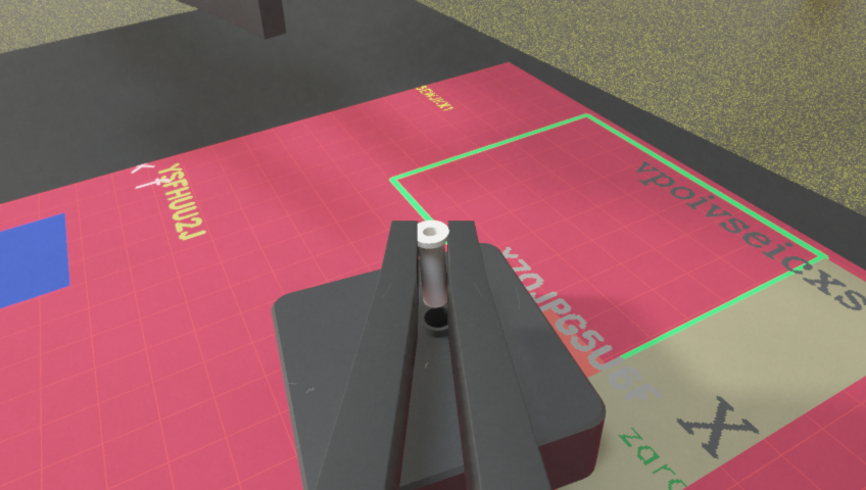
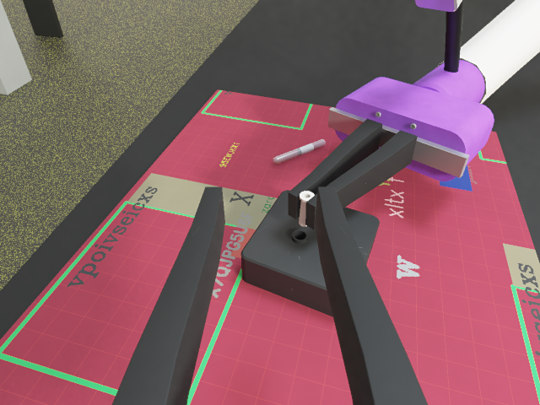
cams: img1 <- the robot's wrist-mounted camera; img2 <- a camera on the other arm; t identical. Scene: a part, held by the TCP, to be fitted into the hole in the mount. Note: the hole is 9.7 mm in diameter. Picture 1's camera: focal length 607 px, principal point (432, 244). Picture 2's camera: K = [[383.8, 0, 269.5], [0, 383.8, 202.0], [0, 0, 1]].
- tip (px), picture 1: (435, 298)
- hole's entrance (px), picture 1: (438, 317)
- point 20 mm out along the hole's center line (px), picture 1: (434, 272)
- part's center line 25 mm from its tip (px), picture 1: (430, 237)
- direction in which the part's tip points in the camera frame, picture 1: [0.06, 0.78, 0.63]
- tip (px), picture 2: (303, 222)
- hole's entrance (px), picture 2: (299, 235)
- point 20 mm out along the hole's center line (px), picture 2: (302, 216)
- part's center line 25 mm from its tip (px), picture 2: (306, 198)
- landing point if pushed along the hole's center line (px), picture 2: (302, 233)
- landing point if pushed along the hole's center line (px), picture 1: (437, 323)
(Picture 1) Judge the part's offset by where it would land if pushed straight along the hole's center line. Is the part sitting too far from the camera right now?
No
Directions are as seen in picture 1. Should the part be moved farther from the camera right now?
Yes
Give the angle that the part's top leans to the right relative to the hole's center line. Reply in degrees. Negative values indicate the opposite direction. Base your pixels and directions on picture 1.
0
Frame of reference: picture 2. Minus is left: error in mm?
2 mm
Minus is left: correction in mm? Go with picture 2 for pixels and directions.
-2 mm
